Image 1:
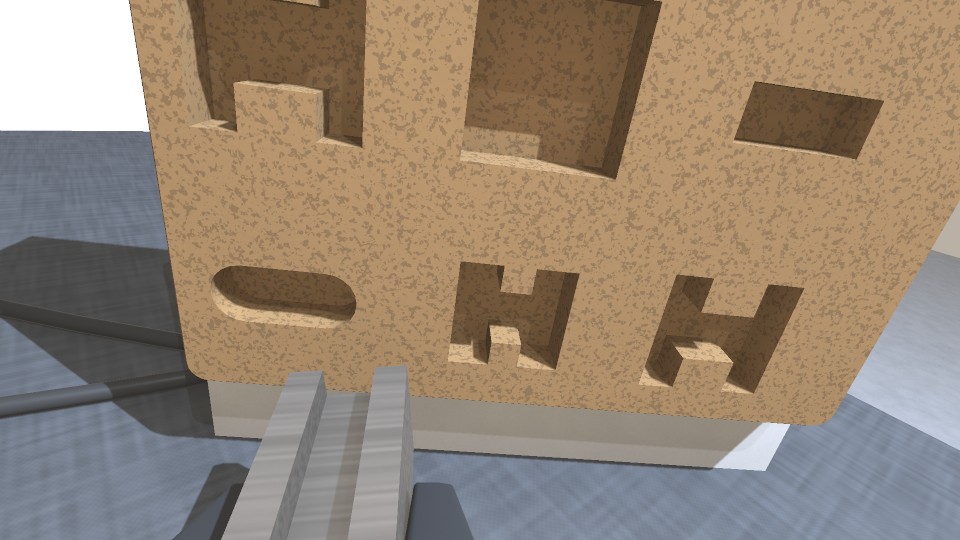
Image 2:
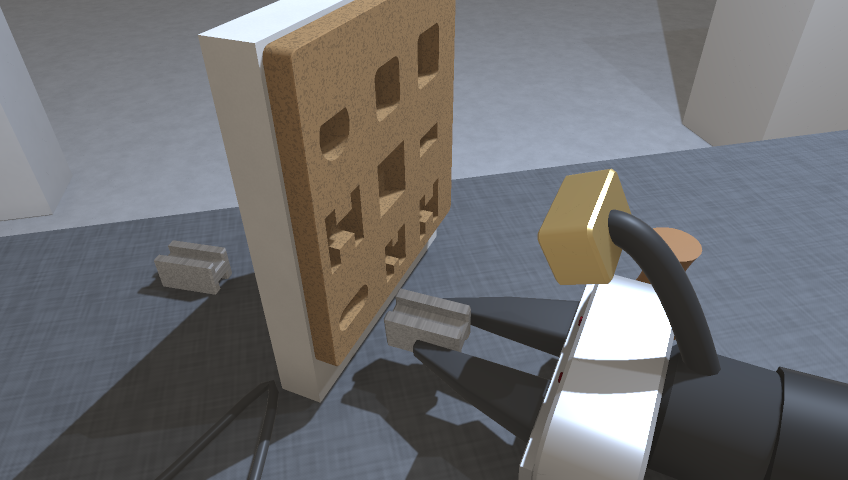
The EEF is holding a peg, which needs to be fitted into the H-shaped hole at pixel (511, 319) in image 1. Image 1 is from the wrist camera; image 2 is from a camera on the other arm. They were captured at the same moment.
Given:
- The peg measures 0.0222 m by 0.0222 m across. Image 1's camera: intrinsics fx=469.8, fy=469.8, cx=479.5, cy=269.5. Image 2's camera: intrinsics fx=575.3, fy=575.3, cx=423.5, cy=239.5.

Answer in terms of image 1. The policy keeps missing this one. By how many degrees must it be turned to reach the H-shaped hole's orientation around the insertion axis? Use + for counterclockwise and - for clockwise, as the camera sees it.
-8°
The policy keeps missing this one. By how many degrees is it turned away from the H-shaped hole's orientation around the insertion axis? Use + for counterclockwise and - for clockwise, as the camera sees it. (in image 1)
8°
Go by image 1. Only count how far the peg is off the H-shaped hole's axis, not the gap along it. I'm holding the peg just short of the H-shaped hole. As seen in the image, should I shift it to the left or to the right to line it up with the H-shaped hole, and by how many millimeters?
To the right, 31.6 mm
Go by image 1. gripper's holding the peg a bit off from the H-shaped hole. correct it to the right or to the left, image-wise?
to the right
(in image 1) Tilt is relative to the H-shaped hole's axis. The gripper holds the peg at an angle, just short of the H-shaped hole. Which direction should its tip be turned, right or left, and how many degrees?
Right, 3 degrees
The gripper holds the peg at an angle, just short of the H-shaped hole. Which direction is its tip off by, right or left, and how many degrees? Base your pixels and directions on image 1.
Left, 3 degrees
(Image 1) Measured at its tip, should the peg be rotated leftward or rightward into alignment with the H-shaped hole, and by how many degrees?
Rightward, 3°
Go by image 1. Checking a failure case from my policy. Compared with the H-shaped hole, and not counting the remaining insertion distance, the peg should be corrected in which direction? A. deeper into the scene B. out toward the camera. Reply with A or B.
B
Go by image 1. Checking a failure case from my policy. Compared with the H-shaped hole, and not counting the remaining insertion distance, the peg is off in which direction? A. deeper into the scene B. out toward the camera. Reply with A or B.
A
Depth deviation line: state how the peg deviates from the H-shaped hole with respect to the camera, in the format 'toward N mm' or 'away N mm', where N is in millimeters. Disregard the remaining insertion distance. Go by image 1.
away 16.2 mm
